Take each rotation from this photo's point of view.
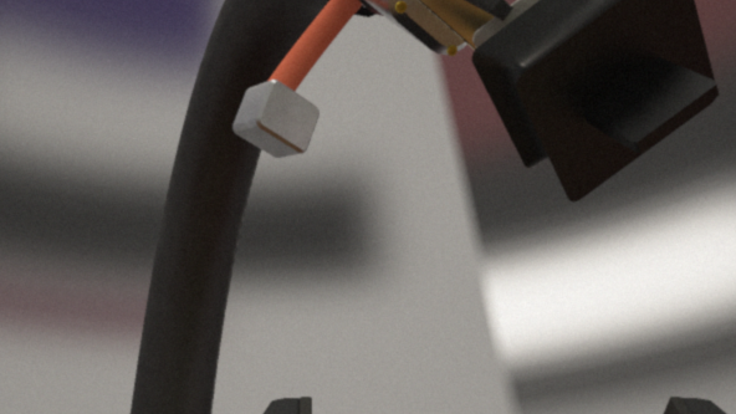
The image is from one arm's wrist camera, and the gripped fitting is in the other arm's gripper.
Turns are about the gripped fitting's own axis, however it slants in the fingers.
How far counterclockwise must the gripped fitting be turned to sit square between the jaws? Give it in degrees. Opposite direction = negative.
+18

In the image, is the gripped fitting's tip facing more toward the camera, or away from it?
toward
